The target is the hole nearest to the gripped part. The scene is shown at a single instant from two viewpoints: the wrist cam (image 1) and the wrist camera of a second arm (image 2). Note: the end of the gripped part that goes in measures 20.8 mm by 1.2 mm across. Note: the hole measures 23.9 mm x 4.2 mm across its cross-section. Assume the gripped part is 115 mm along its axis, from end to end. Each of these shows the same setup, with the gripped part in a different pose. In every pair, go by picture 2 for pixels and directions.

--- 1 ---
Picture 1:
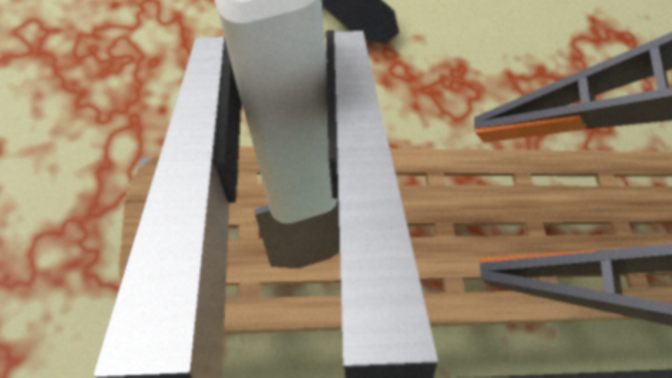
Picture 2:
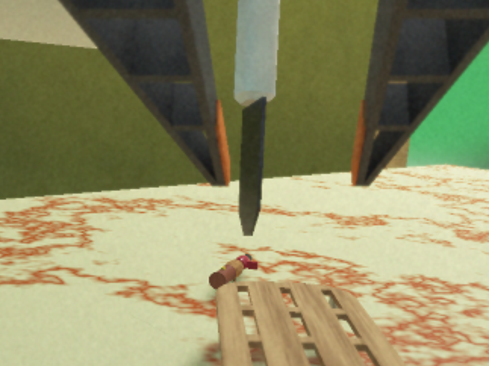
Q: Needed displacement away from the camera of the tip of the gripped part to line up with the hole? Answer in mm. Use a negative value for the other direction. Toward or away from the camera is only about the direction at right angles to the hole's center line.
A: -2
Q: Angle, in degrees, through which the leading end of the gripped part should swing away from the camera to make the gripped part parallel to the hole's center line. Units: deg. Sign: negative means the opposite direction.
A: 13.3
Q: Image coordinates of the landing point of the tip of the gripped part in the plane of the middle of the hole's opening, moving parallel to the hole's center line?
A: x=242, y=319
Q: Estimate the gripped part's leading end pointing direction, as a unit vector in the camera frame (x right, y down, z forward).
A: [-0.05, 0.99, 0.10]

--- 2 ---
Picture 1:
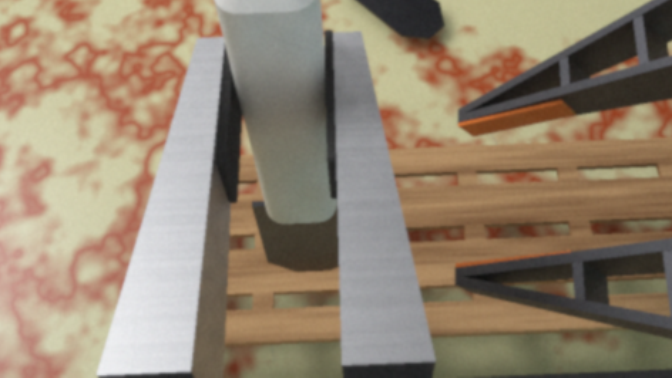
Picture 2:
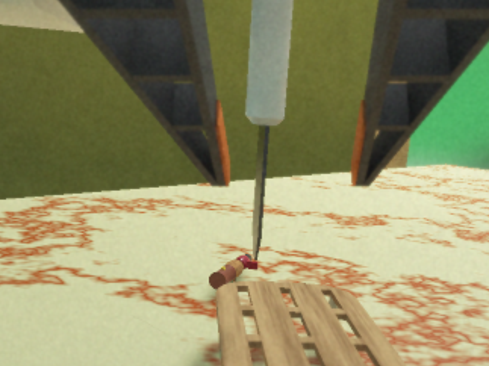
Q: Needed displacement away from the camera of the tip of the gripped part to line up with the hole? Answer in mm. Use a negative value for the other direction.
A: 0
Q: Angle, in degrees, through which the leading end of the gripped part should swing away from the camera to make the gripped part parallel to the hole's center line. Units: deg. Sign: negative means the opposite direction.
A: 0.0
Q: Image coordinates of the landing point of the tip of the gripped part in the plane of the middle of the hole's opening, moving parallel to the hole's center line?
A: x=250, y=321
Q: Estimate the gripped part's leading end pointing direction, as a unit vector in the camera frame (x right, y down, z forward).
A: [-0.08, 0.94, 0.33]
